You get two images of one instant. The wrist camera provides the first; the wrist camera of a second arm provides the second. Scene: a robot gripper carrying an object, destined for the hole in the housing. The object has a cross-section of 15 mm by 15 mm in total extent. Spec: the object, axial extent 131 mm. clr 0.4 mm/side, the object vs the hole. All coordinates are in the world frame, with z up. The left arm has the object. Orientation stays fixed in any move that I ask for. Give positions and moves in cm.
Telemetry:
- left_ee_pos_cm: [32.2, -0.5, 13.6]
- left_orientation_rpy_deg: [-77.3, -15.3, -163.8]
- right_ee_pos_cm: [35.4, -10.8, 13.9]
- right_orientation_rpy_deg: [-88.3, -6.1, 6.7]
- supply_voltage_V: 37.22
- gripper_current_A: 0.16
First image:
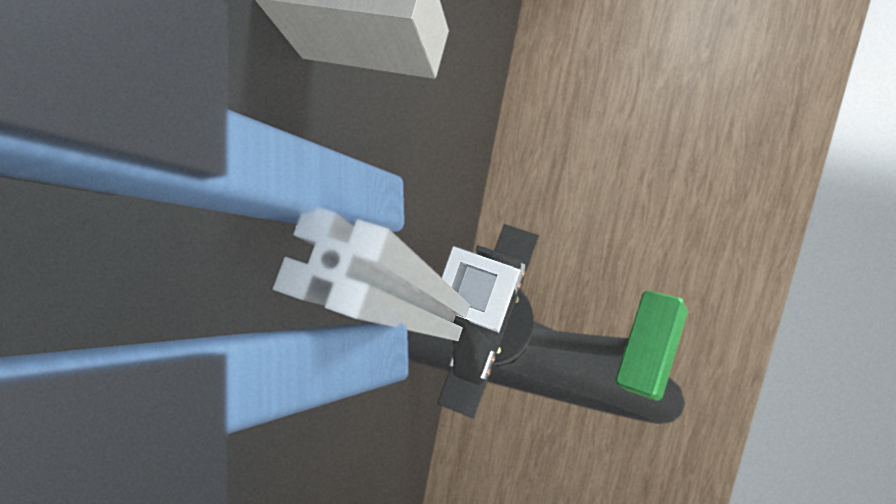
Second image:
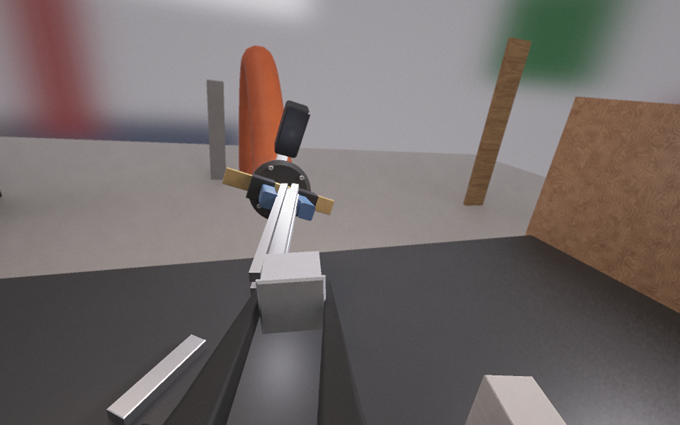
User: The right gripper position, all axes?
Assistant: [35.4, -10.8, 13.9]

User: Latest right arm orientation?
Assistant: [-88.3, -6.1, 6.7]

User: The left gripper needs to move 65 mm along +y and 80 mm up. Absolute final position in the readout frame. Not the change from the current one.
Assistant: [32.2, 6.0, 21.6]
